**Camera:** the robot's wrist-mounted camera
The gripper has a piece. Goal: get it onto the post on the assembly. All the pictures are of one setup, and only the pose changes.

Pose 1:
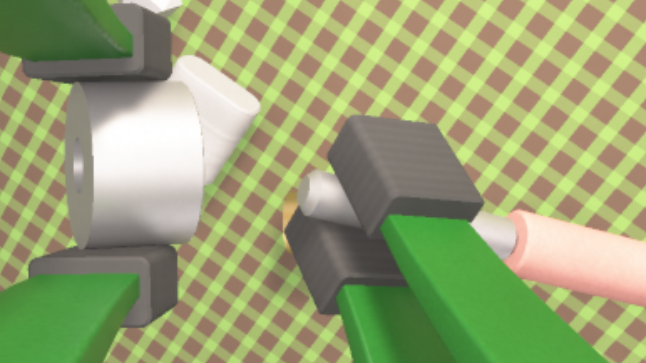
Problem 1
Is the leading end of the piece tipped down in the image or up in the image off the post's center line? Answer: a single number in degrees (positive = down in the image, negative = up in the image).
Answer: -15

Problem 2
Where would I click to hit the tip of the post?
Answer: (303, 190)

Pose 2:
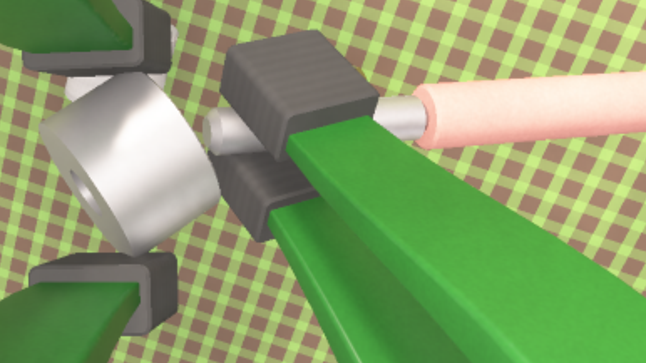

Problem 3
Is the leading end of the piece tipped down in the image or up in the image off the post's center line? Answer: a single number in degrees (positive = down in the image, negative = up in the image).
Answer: -29

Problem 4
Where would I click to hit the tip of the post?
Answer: (206, 132)

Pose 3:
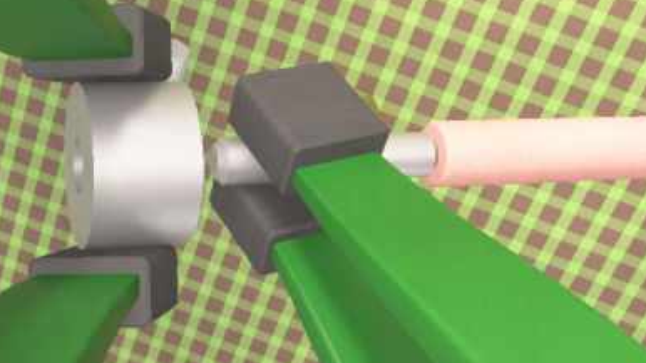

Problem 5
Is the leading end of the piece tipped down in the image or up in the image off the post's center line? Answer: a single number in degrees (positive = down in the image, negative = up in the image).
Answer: 0

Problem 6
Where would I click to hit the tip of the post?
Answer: (213, 161)

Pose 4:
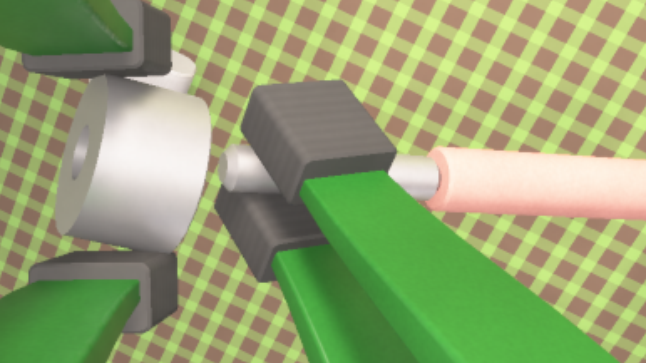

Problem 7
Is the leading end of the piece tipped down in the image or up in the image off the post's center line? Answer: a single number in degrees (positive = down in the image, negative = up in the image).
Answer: +10

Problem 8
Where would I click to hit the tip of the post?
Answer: (222, 167)

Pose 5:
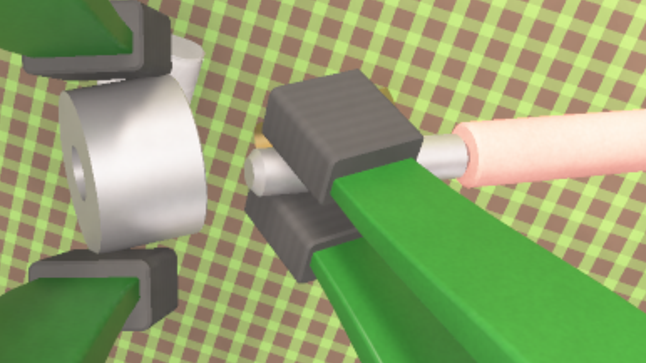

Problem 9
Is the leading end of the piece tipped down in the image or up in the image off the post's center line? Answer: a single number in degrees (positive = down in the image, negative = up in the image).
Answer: -7

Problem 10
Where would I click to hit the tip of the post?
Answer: (249, 173)

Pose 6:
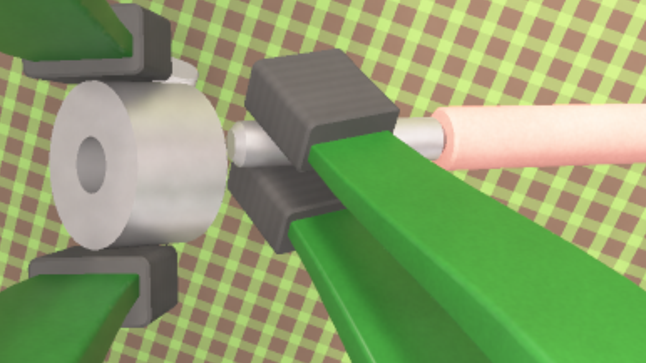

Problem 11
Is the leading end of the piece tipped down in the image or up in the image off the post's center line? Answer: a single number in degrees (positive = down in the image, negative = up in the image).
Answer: 0

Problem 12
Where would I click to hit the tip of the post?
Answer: (230, 144)

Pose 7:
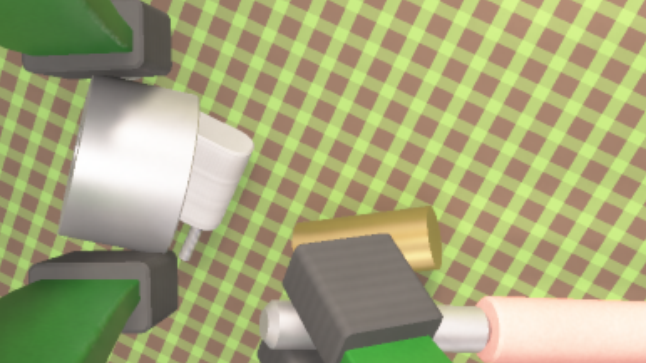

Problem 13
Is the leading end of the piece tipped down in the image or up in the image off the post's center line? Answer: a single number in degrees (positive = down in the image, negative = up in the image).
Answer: +9

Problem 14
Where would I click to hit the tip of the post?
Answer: (263, 324)

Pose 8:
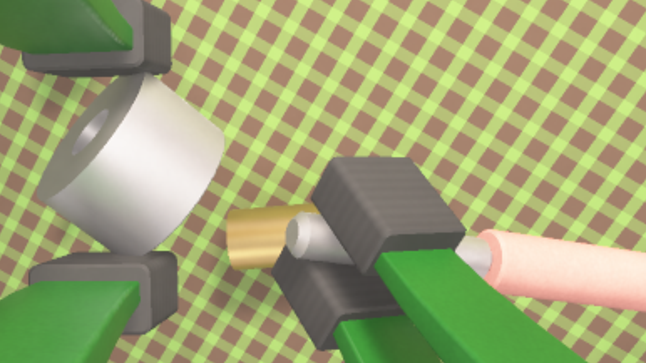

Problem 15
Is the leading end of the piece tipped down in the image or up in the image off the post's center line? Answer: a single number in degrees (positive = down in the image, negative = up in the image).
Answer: +27

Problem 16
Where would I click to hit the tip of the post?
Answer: (291, 233)
